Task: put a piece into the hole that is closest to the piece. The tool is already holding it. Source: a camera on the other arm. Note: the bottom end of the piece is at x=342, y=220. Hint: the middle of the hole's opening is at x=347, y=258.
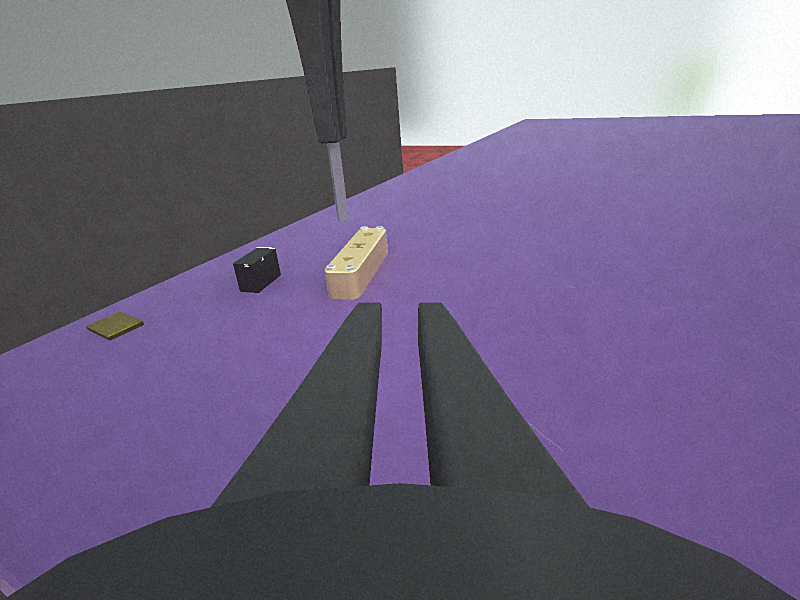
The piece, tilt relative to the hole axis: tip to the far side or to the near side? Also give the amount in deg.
0.4 deg to the near side

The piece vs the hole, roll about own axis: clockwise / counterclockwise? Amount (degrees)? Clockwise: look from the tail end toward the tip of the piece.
Hard to tell from this view: probably between 23.0 deg clockwise and 15.0 deg counterclockwise. I'd look again from closer, or from another side.
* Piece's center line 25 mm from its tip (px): x=337, y=184
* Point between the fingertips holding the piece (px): x=333, y=140
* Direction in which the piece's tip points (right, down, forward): [0.08, 0.90, 0.44]
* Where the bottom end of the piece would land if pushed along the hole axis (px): x=347, y=258
